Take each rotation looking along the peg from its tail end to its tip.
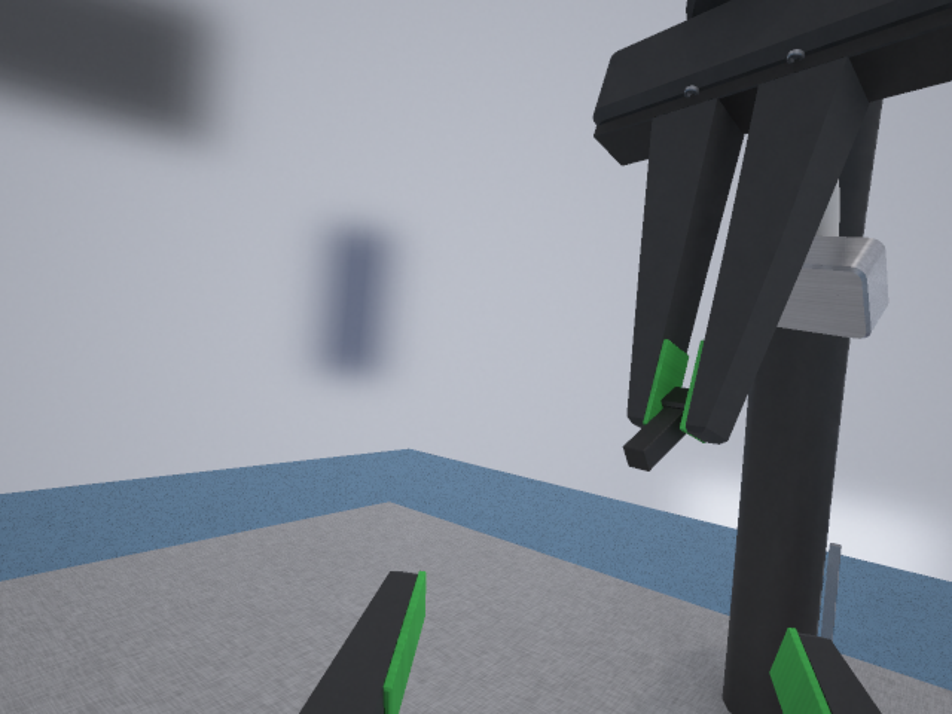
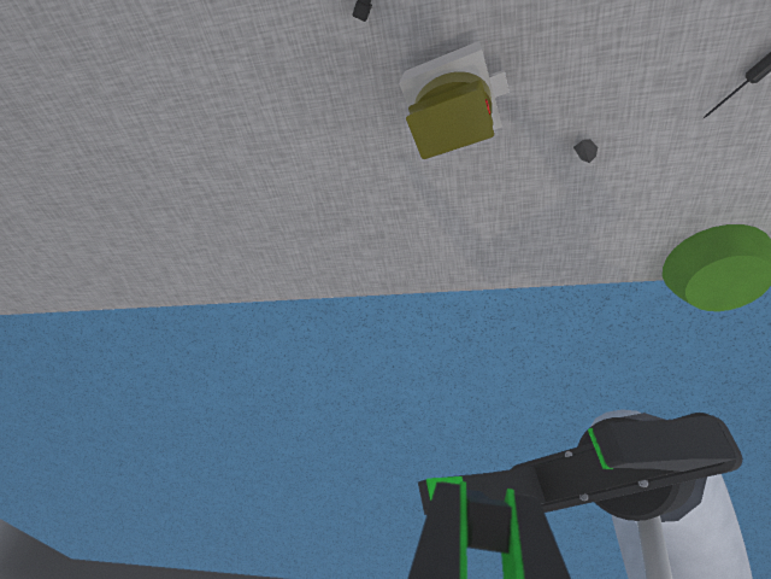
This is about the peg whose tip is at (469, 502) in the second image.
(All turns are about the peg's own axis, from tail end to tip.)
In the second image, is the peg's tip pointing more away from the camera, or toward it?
Away
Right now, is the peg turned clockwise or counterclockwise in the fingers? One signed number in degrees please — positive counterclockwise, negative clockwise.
1
